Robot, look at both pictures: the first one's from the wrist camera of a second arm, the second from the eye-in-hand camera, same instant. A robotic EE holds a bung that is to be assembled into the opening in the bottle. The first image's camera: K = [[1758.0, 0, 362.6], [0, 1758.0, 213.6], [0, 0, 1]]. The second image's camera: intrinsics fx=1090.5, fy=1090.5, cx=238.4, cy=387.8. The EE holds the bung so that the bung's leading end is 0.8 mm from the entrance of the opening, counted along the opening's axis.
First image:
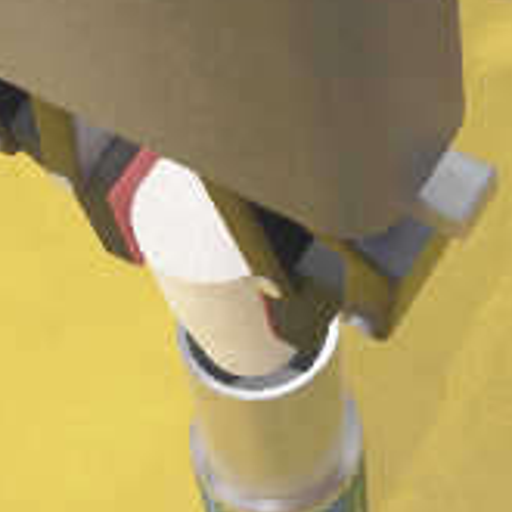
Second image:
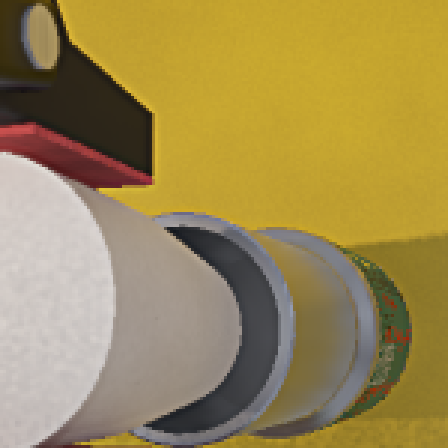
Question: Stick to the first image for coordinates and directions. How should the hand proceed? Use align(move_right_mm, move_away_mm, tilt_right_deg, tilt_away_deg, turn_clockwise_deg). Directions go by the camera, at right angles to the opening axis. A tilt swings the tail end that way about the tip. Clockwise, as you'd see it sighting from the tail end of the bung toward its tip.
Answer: align(0.8, 0.8, 4, 1, 0)
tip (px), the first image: (253, 327)
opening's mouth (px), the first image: (257, 325)
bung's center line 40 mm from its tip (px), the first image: (218, 218)
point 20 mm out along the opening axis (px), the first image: (248, 270)
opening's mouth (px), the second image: (179, 330)
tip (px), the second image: (168, 329)
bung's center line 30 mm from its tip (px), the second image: (50, 315)
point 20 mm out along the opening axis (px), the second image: (118, 328)
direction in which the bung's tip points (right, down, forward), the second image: [0.32, 0.00, 0.95]
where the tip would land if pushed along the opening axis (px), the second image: (170, 329)
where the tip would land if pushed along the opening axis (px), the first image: (254, 329)
